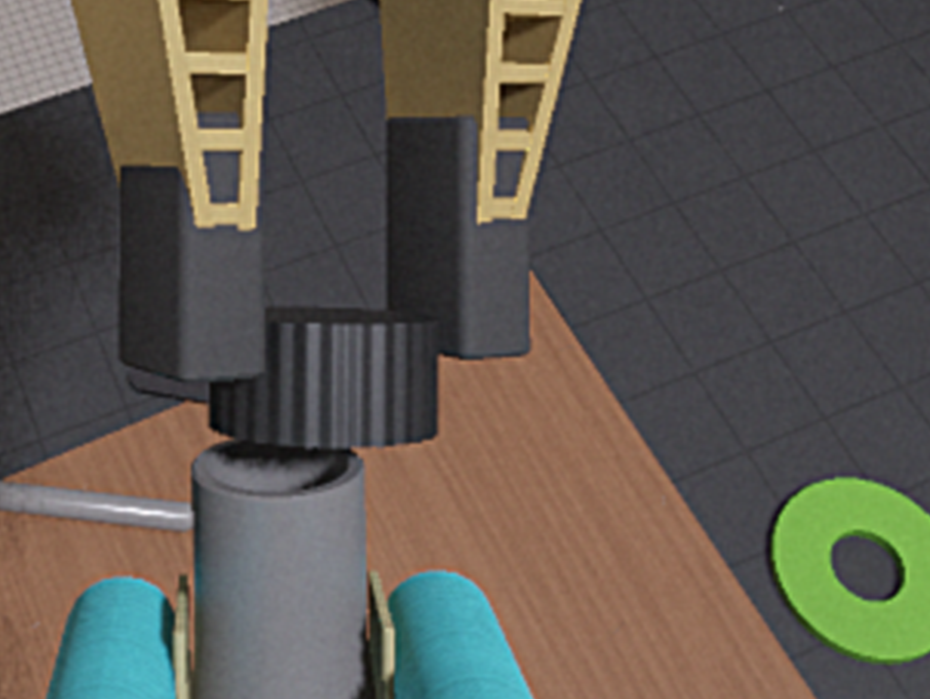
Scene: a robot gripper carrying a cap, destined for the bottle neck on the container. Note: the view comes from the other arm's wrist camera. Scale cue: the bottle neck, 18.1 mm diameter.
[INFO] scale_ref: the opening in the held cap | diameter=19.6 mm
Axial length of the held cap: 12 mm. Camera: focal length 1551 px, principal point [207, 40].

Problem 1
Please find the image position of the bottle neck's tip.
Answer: [277, 463]
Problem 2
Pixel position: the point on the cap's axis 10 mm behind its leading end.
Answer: [323, 332]
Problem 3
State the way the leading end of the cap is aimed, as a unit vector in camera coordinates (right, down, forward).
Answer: [-0.02, 0.99, -0.10]
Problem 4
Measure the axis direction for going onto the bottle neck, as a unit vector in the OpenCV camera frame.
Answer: [0.02, 0.99, 0.11]
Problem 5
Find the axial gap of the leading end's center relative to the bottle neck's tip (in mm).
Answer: 2.7
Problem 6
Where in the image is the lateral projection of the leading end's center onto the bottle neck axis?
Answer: [277, 438]
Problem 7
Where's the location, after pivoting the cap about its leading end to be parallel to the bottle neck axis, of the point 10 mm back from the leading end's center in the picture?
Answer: [321, 336]
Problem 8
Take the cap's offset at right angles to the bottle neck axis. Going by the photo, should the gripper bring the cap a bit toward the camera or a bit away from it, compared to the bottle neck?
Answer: A bit toward the camera, 2.4 mm.
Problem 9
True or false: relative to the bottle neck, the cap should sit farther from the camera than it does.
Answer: False
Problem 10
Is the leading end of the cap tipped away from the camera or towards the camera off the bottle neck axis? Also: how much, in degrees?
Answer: 12° towards
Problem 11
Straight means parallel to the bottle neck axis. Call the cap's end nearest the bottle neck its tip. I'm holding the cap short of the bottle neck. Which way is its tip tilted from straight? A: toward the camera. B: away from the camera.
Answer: A
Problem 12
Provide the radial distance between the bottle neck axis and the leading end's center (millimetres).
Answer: 5.3
